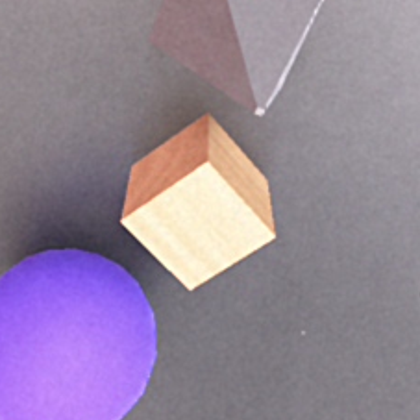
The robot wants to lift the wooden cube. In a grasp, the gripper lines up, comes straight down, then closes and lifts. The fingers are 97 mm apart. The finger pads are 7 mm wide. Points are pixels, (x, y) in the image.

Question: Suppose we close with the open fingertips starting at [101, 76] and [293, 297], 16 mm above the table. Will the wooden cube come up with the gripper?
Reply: Yes
